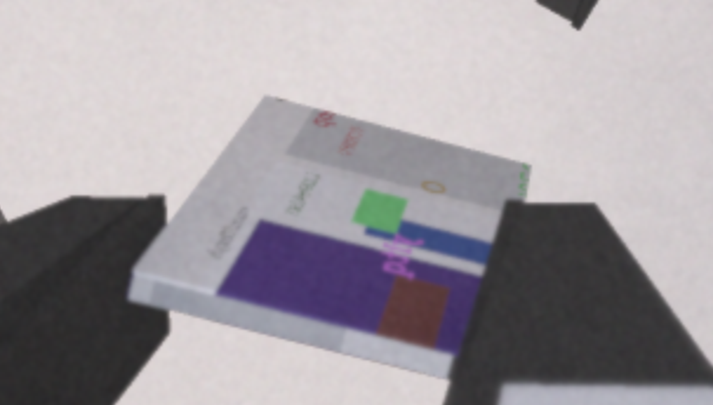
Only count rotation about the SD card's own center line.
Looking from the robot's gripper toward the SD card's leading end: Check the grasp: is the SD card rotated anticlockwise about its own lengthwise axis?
No

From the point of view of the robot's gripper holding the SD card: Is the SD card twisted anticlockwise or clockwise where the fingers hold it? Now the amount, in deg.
15° clockwise
